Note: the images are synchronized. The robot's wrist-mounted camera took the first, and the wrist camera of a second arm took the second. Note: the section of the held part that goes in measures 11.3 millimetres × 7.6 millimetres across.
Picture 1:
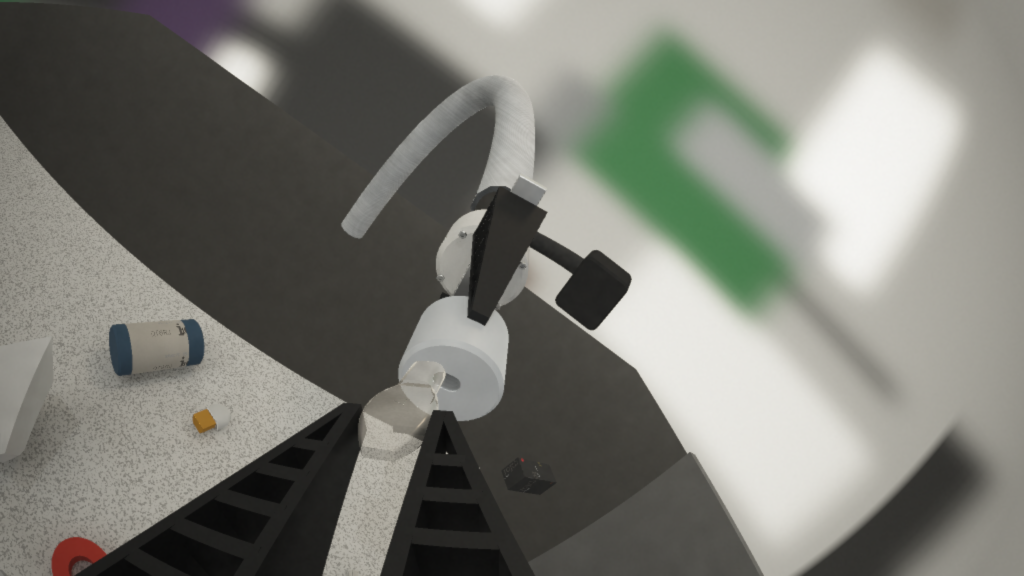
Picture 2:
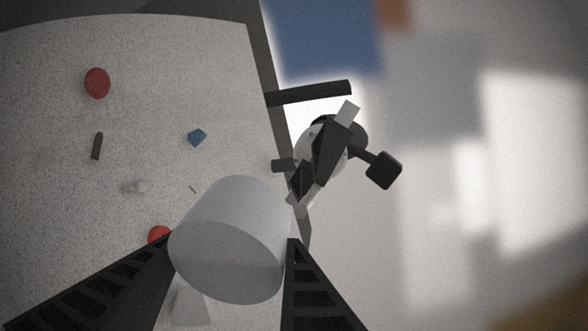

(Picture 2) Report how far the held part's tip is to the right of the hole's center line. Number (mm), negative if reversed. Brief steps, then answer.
Leading end at (300, 211), hole at (249, 218)
Gap along the axis ≈ 27.0 mm
Pushed straight in, it lands at (297, 240)
Its miss has a component of 52.6 px to the right
Scale that way ≈ 2.02 px/mm
Offset = 52.6 / 2.02 = 26.0 mm
Answer: 26.0
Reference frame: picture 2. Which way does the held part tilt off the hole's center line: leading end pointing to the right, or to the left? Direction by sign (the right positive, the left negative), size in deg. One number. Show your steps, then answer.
Leading end at (300, 211)
30 mm back along its center line: (311, 195)
If it were straight, that would be at (302, 189)
The difference has a component of 11.1 px to the right
At about 1.38 px/mm, that's 11.1 / 1.38 = 8.0 mm
Its back end leans asin(8.0 / 30) = 15° that way, so its leading end points to the left
Answer: -15
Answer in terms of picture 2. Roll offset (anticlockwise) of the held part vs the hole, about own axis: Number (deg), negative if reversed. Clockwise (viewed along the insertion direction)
27
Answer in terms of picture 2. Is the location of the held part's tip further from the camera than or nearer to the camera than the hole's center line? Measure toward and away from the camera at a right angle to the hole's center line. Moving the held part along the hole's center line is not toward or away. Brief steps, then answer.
Picture 2: leading end at (300, 211), hole at (249, 218)
Picture 1: leading end at (428, 371), hole at (446, 382)
Let g be the gap along the axis, d the offset away from picture 2's camera, and s the offset to the right in picture 2
s ≈ 26.0 mm
In picture 2 it looks 15.5 mm out along the axis: 0.61 g - 0.78 d + 0.15 s = 15.5
In picture 1 it looks -6.4 mm across the axis (right is positive): -1.0 d - 0.01 s = -6.4
Solving: g = 26.9 mm, d = 6.1 mm
Answer: Further
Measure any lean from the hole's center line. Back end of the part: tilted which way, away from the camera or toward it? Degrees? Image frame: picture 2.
Away from the camera, 5°
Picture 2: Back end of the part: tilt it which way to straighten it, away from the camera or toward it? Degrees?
Toward the camera, 5°
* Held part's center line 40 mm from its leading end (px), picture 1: (386, 438)
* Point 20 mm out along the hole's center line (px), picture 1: (437, 416)
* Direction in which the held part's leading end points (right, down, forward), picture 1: [0.04, -0.18, 0.98]
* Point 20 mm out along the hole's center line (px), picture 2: (257, 198)
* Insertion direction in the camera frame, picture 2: [-0.07, 0.36, -0.93]
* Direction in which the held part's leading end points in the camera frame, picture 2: [-0.31, 0.21, -0.93]
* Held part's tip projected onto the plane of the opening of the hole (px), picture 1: (444, 326)
